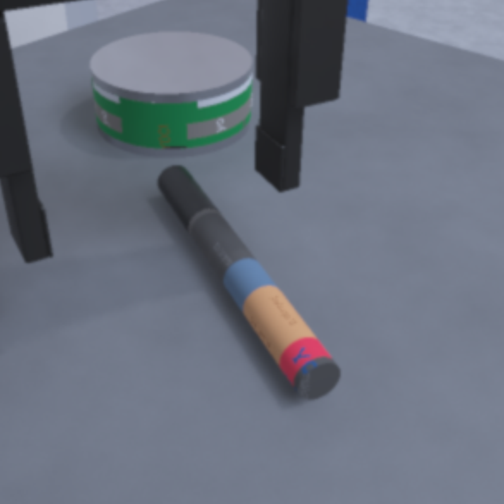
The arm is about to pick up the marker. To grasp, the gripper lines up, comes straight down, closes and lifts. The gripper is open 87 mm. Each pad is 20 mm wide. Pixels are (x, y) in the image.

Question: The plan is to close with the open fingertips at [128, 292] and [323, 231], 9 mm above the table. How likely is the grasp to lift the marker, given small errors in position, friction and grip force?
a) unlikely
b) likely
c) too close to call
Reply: c
